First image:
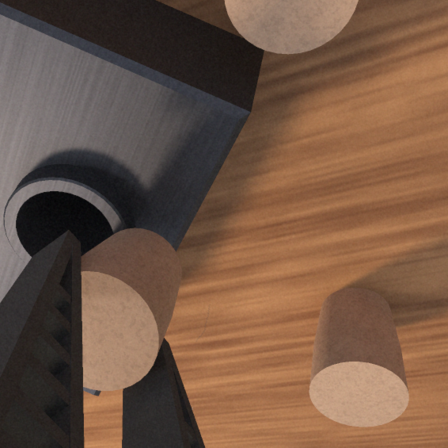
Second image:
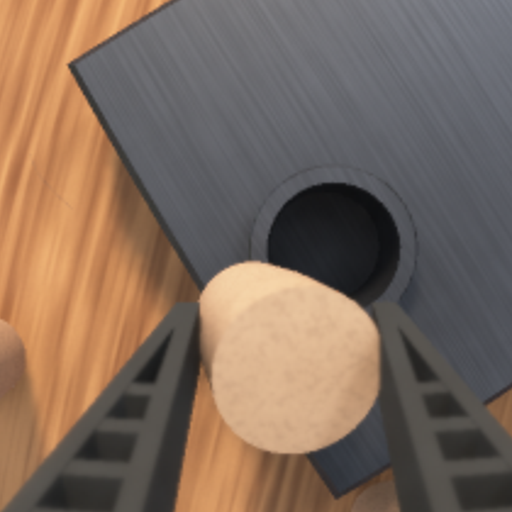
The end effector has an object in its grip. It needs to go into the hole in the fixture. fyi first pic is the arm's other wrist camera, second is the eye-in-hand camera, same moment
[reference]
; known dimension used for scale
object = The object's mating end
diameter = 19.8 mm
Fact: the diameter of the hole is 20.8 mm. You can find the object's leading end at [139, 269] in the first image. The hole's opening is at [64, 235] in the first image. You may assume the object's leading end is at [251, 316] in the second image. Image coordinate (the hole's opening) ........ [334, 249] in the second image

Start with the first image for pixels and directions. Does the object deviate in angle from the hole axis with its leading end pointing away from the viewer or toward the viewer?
away
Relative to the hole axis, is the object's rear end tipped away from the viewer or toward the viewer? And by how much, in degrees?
15° toward
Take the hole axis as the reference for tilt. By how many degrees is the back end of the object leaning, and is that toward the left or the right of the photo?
8°, toward the left.
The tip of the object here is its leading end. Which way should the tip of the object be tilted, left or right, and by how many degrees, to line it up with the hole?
Left, 8 degrees
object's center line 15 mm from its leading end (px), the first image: [117, 300]
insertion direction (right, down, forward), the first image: [0.26, -0.56, 0.78]
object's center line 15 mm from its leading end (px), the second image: [274, 343]
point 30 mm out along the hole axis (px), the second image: [350, 254]
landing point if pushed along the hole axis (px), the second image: [251, 314]
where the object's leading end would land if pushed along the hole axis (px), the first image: [141, 261]
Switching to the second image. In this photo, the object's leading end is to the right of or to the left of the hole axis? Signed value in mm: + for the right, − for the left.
-12.7
